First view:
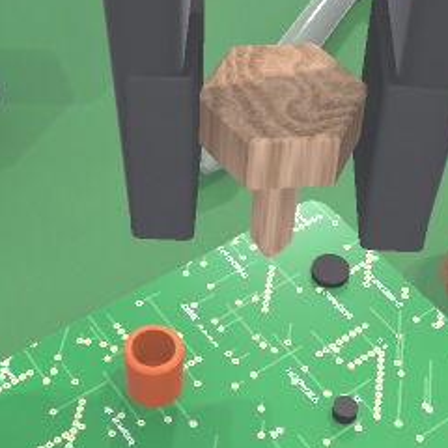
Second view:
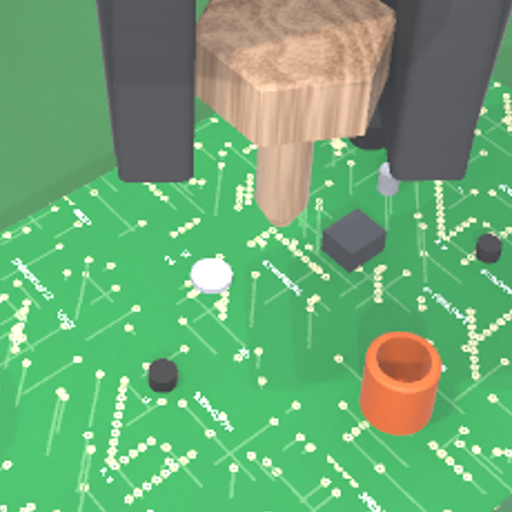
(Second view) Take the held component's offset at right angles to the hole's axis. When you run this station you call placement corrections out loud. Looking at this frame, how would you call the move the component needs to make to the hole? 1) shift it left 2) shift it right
2
